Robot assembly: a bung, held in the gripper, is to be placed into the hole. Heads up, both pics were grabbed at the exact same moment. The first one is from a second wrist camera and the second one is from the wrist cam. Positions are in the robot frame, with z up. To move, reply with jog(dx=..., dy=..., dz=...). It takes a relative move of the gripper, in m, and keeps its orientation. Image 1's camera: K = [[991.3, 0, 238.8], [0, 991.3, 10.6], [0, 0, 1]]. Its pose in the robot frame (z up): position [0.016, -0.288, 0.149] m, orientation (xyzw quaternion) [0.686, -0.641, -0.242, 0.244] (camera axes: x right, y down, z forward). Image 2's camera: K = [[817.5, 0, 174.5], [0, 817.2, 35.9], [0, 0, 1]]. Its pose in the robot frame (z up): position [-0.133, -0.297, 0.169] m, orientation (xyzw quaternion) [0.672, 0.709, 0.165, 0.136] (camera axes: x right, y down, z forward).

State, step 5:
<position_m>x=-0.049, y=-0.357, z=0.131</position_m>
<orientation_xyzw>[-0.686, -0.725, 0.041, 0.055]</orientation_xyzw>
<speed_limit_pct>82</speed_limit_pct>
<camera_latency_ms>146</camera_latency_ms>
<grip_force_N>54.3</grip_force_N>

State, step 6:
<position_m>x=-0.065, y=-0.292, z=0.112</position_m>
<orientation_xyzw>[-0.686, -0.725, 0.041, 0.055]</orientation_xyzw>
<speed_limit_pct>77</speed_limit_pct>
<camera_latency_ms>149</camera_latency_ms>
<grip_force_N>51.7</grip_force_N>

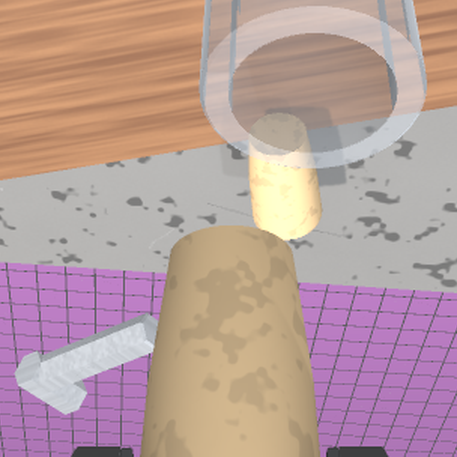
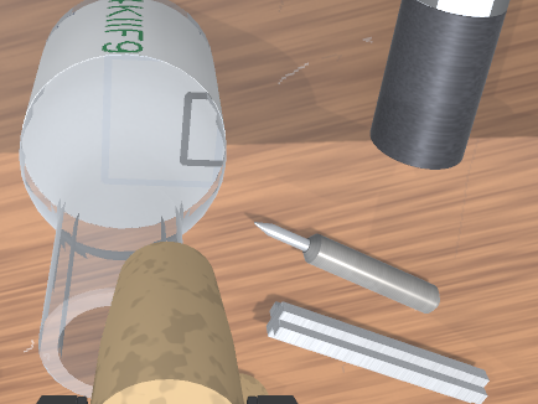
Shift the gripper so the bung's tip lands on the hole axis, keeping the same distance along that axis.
jog(dx=0.017, dy=-0.006, dz=0.000)

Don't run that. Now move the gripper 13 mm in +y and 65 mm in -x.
jog(dx=-0.065, dy=0.013, dz=0.000)

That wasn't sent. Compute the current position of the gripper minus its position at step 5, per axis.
x=-0.016, y=0.065, z=-0.019
